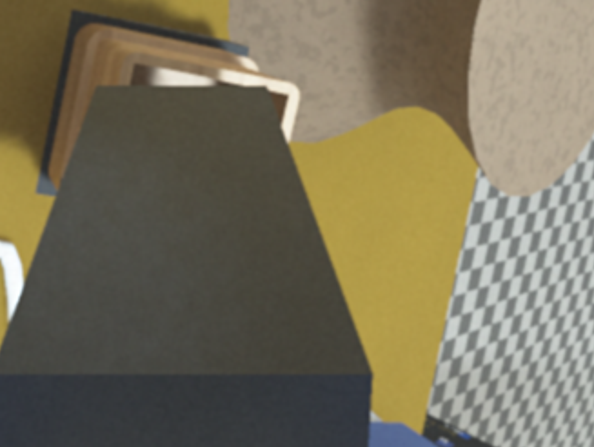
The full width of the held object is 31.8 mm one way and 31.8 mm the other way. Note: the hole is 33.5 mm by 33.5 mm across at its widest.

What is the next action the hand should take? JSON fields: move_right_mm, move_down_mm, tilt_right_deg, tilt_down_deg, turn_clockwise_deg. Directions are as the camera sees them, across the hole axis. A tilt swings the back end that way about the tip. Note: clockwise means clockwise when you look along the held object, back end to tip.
{"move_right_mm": 6.1, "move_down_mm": 1.4, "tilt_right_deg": 14, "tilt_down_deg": -5, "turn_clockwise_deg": 13}
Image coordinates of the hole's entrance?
(195, 159)
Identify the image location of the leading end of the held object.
(181, 166)
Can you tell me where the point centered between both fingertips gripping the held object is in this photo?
(181, 439)
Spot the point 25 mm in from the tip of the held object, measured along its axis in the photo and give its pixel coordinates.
(181, 210)
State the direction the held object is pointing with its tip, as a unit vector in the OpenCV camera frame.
[0.00, -0.29, 0.96]
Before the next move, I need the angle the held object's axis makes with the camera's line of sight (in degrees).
17
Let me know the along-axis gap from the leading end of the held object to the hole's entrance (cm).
1.21
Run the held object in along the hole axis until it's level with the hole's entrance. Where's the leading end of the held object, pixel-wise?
(166, 154)
